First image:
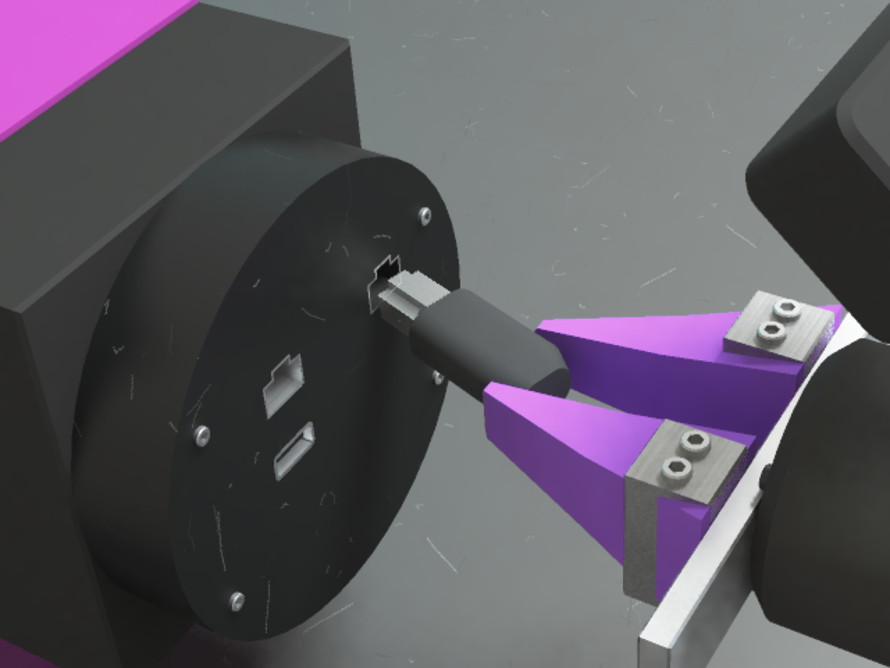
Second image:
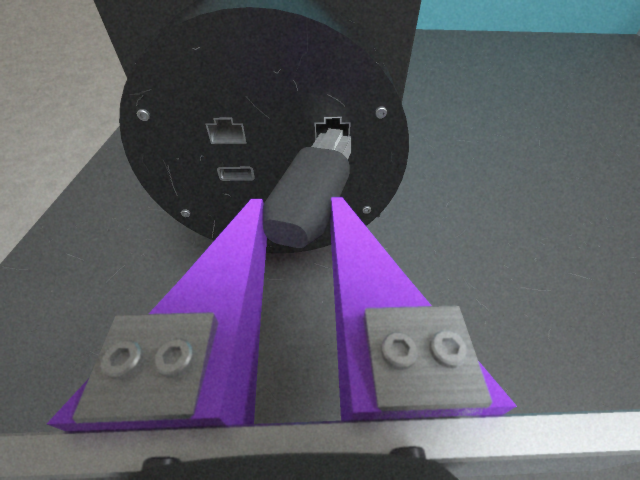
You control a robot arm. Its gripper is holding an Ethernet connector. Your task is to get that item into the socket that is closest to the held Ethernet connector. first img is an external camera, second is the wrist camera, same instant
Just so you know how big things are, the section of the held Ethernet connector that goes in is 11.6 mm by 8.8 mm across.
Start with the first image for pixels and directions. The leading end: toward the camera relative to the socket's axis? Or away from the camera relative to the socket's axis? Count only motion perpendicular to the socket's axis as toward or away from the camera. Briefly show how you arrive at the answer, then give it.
The first image: leading end at [399, 294], socket at [384, 284]
The second image: leading end at [335, 142], socket at [332, 132]
Let g be the gap along the axis, d the offset away from the first image's camera, and s the offset downward in the first image
s ≈ 1.1 mm
In the first image it looks 3.7 mm out along the axis: 0.88 g + 0.48 d = 3.7
In the second image it looks 0.9 mm across the axis (right is positive): 0.65 d - 0.76 s = 0.9
Solving: g = 2.7 mm, d = 2.7 mm
Answer: away

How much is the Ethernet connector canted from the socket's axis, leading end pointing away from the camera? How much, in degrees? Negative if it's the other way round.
+16

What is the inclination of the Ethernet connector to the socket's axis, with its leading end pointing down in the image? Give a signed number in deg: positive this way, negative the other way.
-12

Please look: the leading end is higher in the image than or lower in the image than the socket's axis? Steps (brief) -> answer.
Leading end at [399, 294], socket at [384, 284]
Gap along the axis ≈ 2.8 mm
Pushed straight in, it lands at [388, 290]
Its miss has a component of 4.7 px down in the image
Scale that way ≈ 4.48 px/mm
Offset = 4.7 / 4.48 = 1.0 mm
Answer: lower

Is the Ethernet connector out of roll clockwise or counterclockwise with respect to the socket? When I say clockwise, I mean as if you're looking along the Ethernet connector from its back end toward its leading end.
counterclockwise

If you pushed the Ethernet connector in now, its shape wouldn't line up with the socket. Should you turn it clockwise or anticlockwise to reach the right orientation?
Turn it clockwise.
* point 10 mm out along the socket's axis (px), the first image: [422, 296]
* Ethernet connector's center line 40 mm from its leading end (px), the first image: [516, 373]
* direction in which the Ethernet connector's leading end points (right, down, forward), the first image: [-0.63, -0.43, 0.65]
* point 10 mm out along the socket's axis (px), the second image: [333, 147]
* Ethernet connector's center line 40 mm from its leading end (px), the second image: [297, 211]
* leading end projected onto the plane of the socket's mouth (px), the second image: [335, 138]

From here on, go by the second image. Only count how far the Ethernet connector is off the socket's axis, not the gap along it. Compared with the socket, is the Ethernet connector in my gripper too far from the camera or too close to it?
It's too far from the camera.

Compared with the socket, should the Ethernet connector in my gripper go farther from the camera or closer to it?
It should go closer to the camera.
